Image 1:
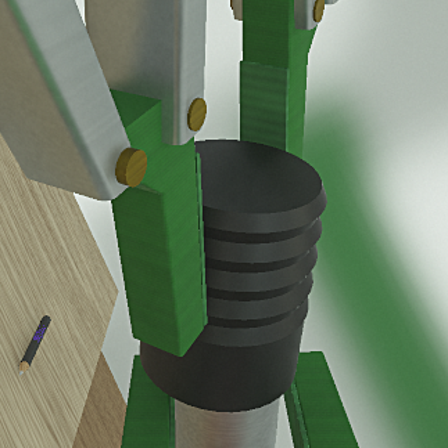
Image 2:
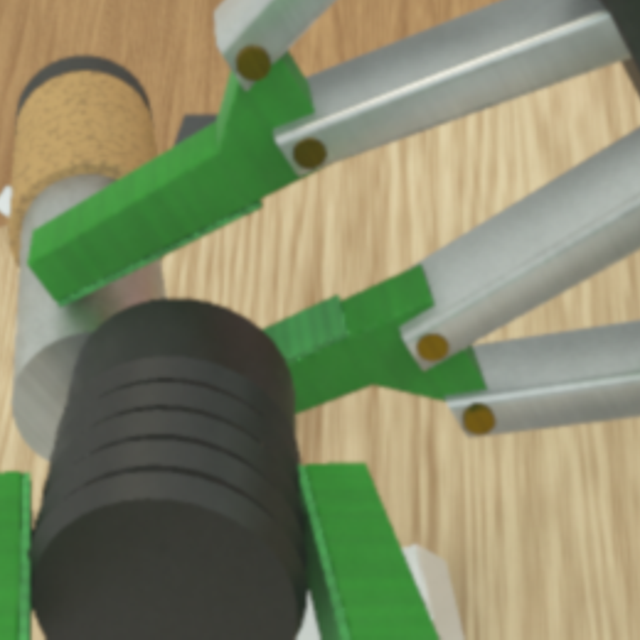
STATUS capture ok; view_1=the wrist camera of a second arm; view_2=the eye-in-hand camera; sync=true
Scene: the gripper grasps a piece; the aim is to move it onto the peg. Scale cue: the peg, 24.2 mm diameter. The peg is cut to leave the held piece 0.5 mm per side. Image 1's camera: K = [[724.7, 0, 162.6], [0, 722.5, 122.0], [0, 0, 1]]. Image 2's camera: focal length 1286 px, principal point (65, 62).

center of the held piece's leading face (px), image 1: (217, 355)
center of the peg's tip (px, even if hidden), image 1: (229, 320)
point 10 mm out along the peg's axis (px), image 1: (230, 284)
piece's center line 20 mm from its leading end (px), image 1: (227, 269)
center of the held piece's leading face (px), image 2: (182, 393)
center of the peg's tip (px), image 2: (96, 404)
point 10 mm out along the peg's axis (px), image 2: (98, 449)
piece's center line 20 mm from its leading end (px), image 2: (173, 486)
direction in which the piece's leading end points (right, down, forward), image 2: [0.14, -0.35, 0.93]
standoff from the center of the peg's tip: 2.3 mm
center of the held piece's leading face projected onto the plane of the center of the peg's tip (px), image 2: (180, 383)
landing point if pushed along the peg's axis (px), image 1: (216, 363)
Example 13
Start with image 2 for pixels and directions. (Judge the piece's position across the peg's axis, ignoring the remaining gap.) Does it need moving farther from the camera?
Yes.
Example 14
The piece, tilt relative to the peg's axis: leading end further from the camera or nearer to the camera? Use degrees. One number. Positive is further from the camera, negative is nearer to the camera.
1
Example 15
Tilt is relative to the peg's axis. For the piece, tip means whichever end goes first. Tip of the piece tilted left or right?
Right
